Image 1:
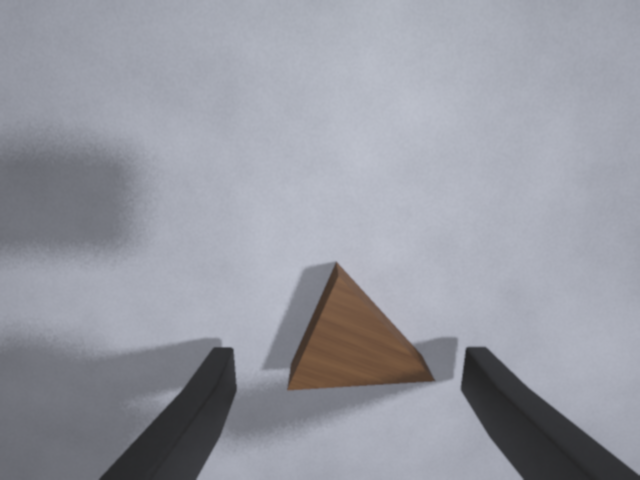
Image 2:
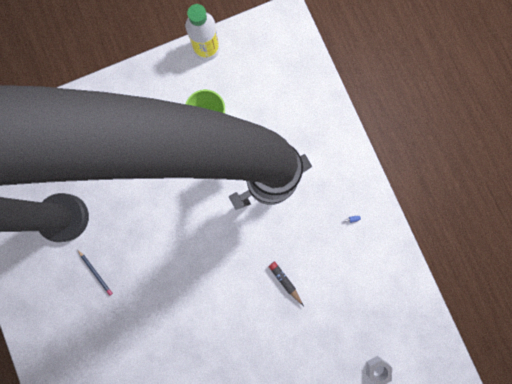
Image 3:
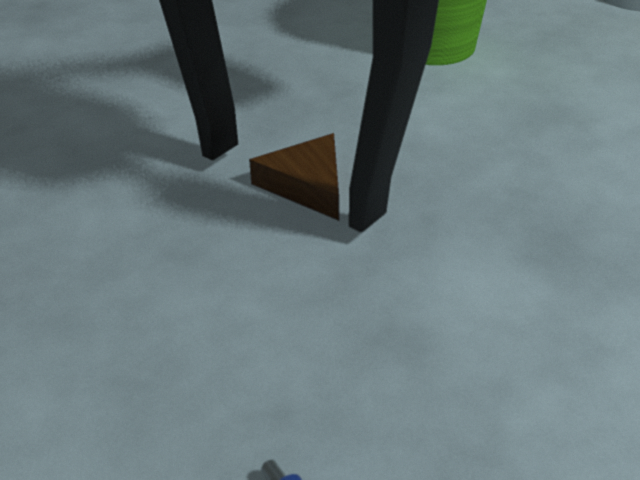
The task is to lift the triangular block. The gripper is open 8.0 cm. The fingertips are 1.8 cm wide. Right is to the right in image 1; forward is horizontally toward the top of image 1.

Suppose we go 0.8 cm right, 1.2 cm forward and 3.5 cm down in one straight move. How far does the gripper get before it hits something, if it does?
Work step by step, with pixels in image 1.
Path of the gripper's tip: (349, 369) to (360, 296)
Height above the table: 0.8 cm to -2.6 cm
After 1.0 cm, a finger hits the table at (479, 324).
Answer: About 1.0 cm
